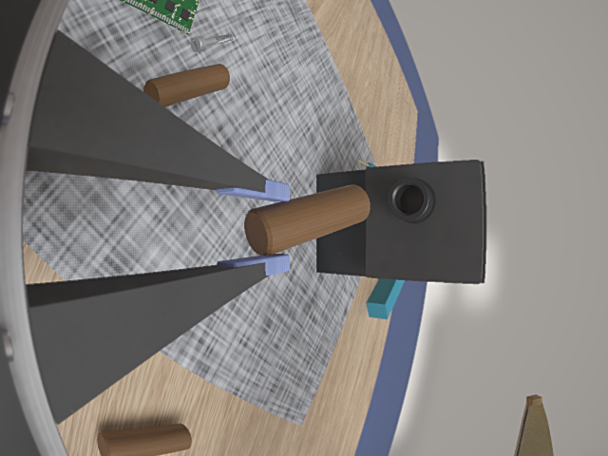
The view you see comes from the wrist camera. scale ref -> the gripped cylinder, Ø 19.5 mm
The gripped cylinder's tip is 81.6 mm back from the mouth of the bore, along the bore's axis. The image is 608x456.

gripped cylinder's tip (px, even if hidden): (356, 203)
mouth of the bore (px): (407, 198)
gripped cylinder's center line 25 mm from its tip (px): (321, 213)
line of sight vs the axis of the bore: 16 deg
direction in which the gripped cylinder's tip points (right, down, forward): [0.75, -0.25, 0.61]
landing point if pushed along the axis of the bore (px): (401, 211)
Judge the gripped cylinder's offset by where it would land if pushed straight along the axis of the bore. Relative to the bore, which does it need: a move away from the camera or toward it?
toward
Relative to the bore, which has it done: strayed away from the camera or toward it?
away
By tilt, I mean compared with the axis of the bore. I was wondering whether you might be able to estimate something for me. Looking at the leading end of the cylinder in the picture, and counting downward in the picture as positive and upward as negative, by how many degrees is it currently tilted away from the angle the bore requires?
-18°
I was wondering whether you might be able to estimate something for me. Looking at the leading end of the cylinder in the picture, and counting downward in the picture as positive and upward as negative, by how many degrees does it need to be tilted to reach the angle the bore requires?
+18°
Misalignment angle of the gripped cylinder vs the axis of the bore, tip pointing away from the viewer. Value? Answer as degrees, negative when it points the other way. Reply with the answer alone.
-12
